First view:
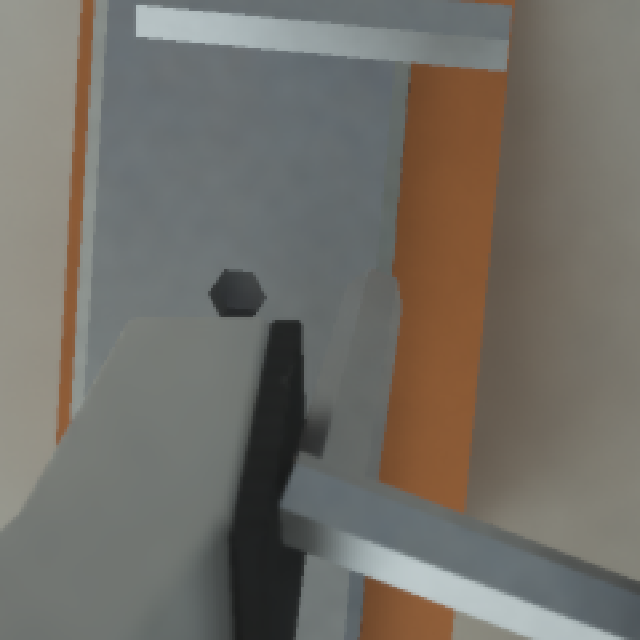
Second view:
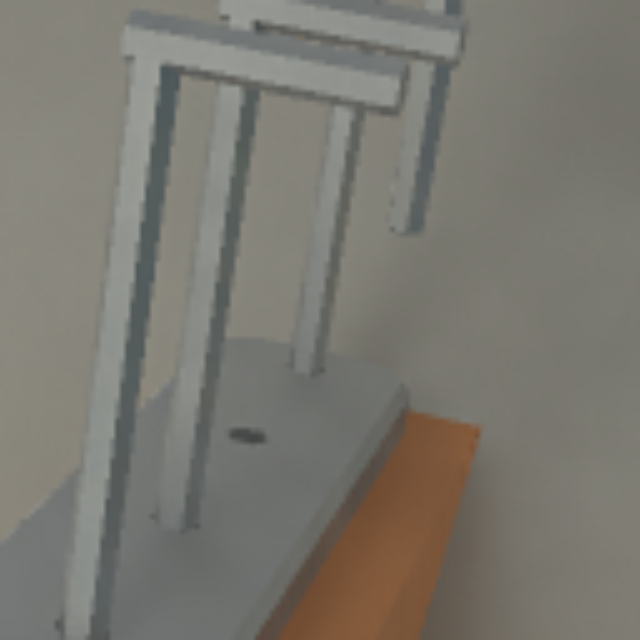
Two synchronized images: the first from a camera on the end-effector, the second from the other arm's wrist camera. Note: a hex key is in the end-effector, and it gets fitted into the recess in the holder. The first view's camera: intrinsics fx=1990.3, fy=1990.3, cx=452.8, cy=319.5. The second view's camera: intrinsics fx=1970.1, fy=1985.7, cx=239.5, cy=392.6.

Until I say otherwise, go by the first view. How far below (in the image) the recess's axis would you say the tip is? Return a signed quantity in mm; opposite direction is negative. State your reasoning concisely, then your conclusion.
Tip at (374, 295), recess at (237, 295)
Gap along the axis ≈ 27.3 mm
Pushed straight in, it lands at (385, 244)
Its miss has a component of 51.2 px toward the top of the picture
Scale that way ≈ 10.44 px/mm
Offset = 51.2 / 10.44 = 4.9 mm
=> -4.9
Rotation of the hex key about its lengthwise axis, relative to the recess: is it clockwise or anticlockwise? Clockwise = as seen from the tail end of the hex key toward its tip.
Clockwise
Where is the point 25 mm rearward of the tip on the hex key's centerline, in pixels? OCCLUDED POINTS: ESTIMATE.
(360, 360)
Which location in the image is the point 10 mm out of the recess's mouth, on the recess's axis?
(225, 315)
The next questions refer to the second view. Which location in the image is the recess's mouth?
(248, 436)
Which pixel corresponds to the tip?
(404, 230)
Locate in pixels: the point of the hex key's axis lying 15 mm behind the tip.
(426, 105)
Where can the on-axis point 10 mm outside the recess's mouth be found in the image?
(259, 358)
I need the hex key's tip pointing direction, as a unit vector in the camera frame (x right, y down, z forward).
[-0.14, 0.93, 0.34]
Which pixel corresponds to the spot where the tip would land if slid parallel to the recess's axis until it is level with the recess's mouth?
(366, 445)
